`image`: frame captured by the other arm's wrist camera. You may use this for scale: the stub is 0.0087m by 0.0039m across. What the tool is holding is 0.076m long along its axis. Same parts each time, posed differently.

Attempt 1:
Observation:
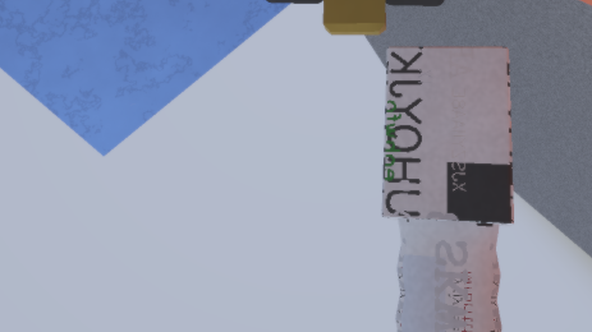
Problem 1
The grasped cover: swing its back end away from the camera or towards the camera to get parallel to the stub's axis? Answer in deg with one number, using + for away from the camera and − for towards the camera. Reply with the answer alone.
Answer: 4
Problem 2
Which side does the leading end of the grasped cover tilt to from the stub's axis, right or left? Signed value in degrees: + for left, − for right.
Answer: -2
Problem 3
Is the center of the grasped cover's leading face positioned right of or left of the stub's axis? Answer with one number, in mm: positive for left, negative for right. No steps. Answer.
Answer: -12.7
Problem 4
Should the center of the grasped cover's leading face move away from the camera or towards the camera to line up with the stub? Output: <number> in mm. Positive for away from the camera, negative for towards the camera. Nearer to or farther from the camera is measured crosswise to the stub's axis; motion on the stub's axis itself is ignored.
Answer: 0.4

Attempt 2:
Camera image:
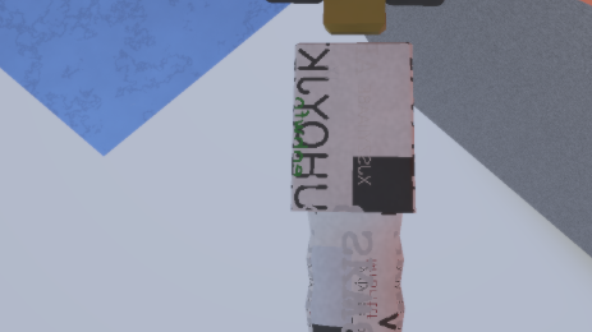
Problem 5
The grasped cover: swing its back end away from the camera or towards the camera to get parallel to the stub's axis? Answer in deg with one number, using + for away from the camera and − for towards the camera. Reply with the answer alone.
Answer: 0
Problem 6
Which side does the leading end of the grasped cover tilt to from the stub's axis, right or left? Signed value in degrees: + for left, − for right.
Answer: 0
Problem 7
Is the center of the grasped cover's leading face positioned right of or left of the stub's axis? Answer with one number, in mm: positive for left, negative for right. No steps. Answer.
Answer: 0.0
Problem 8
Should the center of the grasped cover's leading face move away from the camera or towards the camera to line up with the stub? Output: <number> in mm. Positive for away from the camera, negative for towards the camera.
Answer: 0.0

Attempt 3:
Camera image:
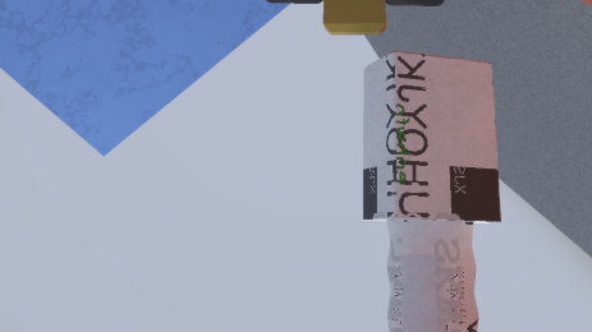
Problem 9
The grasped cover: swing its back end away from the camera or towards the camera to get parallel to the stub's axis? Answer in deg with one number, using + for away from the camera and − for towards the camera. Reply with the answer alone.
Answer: 4
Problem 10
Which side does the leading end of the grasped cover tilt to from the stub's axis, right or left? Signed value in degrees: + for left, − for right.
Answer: 0
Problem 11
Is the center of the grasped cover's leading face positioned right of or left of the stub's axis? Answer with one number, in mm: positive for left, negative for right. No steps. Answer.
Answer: -10.0
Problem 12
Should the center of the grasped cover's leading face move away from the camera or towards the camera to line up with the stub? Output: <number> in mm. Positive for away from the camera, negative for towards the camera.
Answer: -4.6

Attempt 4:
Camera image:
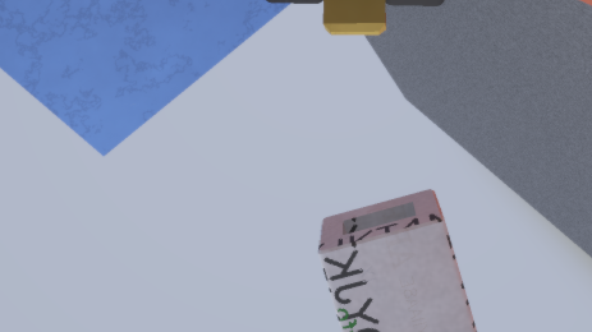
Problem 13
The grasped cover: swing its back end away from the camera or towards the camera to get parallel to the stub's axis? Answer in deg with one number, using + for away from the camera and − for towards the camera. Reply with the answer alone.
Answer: -20
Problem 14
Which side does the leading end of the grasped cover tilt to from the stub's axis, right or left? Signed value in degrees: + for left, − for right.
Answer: 16
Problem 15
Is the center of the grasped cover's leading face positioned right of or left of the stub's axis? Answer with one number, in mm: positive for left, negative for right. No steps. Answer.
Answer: -3.0
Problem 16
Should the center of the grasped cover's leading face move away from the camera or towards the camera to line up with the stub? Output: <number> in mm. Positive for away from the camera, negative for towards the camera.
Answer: 3.1
